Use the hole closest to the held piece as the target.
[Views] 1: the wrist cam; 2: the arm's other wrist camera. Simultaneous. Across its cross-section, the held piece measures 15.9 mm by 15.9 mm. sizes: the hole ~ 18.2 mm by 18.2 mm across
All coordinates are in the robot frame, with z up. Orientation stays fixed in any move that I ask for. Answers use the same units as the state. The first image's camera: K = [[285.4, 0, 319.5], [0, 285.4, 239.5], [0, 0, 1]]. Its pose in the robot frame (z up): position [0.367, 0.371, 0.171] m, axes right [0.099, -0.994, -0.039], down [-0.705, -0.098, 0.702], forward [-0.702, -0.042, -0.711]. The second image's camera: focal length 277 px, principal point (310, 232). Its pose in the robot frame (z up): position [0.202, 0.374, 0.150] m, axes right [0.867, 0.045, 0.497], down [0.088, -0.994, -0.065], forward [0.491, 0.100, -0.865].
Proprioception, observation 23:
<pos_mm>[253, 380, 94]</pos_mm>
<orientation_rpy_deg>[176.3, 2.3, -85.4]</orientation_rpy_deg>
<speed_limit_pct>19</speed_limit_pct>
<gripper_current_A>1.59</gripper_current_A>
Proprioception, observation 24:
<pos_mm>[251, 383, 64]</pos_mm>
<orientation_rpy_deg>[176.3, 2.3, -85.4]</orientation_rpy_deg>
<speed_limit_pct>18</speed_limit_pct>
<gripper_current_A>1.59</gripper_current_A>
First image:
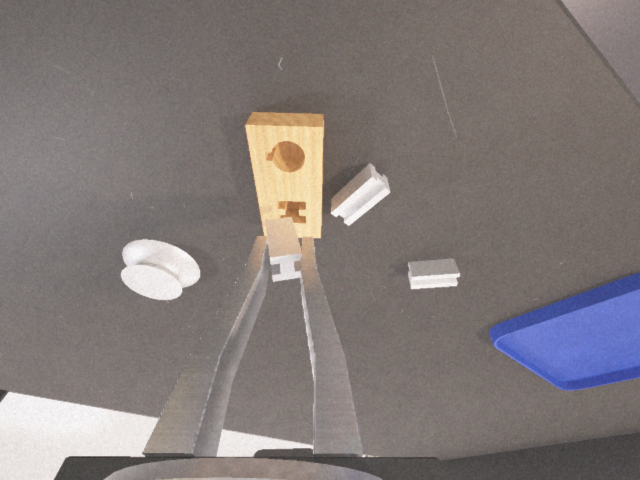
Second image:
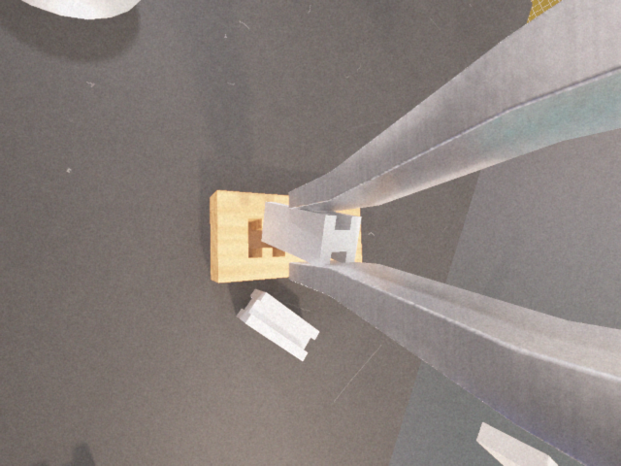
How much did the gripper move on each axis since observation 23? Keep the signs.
[-2, 3, -30]

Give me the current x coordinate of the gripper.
251 mm

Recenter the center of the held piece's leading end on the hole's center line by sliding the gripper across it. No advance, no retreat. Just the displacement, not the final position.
[1, -6, 0]
